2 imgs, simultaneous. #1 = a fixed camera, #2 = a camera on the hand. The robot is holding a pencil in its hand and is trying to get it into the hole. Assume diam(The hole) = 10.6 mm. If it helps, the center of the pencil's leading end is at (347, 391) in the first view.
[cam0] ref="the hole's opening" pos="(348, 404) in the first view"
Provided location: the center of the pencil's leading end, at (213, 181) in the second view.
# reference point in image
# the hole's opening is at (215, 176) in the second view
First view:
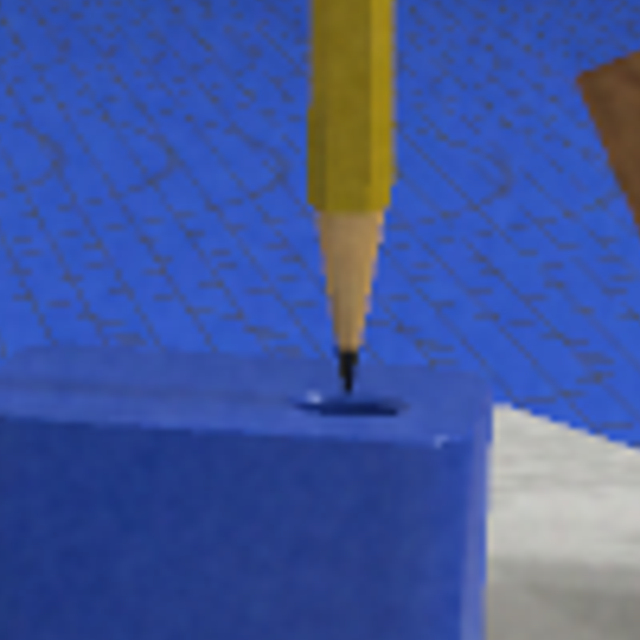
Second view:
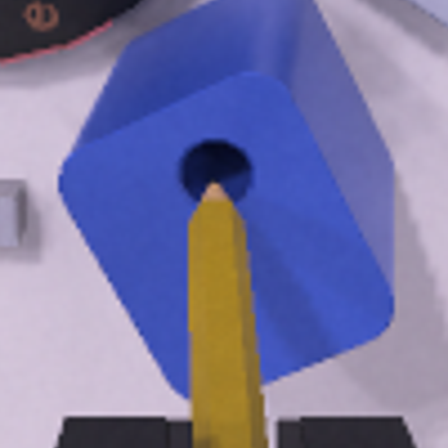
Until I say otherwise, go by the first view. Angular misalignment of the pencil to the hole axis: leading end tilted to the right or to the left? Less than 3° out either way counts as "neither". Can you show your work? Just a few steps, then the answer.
Leading end at (347, 391)
30 mm back along its center line: (351, 81)
If it were straight, that would be at (359, 74)
The difference has a component of 8.3 px to the left
At about 10.82 px/mm, that's 8.3 / 10.82 = 0.8 mm
Its back end leans asin(0.8 / 30) = 2° that way, so its leading end points to the right
Answer: neither
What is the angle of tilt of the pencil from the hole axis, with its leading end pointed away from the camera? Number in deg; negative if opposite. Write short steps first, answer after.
If it were straight, the pencil would be seen about 79° from end-on
It's seen about 72° from end-on
Its back end leans 79 - 72 = 7° nearer to the camera, so its leading end points further from the camera
Answer: 7
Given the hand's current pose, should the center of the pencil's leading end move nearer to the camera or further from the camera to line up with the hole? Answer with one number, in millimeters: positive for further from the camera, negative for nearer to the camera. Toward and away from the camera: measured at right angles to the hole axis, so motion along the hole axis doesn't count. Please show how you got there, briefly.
The first view: leading end at (347, 391), hole at (348, 404)
The second view: leading end at (213, 181), hole at (215, 176)
Let g be the gap along the axis, d the offset away from the first view's camera, and s the offset to the right in the first view
s ≈ -0.1 mm
In the first view it looks 1.2 mm out along the axis: 0.98 g + 0.19 d = 1.2
In the second view it looks -0.1 mm across the axis (right is positive): -0.68 d - 0.73 s = -0.1
Solving: g = 1.2 mm, d = 0.3 mm
Answer: -0.3
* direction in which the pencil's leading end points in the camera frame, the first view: [-0.05, 0.92, 0.38]
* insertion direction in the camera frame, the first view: [-0.06, 0.96, 0.26]
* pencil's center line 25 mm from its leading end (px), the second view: (217, 240)
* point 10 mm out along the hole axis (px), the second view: (209, 201)
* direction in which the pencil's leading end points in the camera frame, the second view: [0.00, -0.42, 0.91]
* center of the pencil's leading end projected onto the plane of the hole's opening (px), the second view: (214, 178)
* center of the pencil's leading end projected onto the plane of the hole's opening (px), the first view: (346, 403)
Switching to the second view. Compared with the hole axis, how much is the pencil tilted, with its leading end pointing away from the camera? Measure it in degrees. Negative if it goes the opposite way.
4
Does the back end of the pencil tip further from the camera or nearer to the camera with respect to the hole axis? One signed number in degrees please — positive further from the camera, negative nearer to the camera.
-4
